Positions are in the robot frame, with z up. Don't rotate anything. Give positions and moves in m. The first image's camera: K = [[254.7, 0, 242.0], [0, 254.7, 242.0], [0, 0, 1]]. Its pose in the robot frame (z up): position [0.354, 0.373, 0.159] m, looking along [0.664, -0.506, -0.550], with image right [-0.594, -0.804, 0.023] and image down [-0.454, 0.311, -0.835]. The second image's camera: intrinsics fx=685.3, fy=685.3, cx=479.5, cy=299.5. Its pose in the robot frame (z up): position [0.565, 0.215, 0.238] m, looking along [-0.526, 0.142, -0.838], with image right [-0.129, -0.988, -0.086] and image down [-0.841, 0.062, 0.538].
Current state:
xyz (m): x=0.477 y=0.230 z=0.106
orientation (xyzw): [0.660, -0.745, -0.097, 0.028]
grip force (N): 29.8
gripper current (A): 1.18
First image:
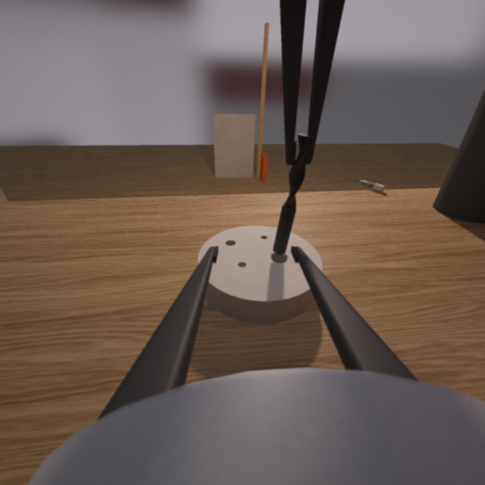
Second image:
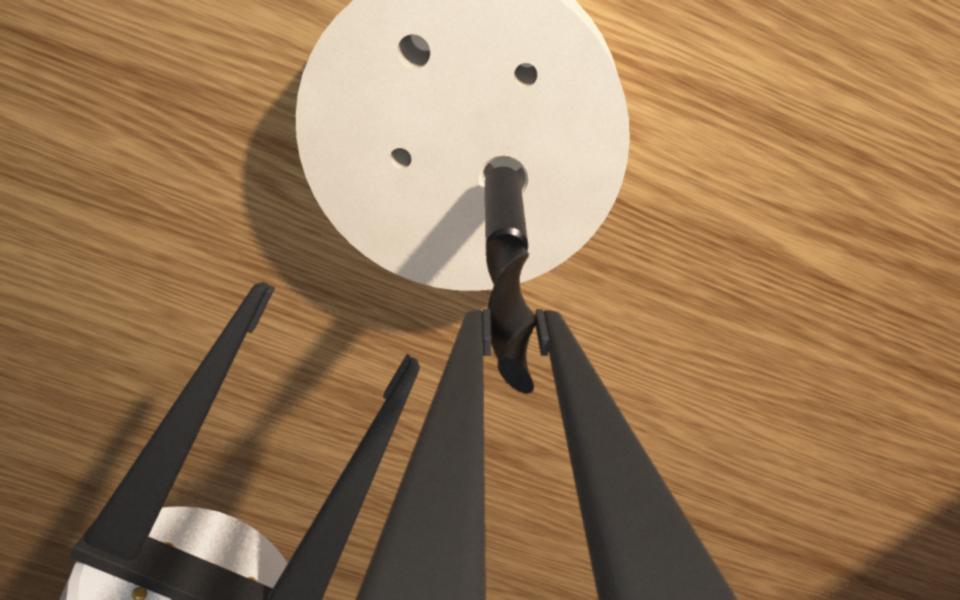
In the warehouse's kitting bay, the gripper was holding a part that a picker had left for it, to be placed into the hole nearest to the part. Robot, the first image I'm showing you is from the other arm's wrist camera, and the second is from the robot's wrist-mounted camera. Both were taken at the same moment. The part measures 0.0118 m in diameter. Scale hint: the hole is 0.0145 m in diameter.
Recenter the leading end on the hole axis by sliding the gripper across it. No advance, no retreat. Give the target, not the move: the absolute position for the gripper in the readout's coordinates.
x=0.476 y=0.230 z=0.106
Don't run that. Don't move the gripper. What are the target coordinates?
x=0.477 y=0.230 z=0.106
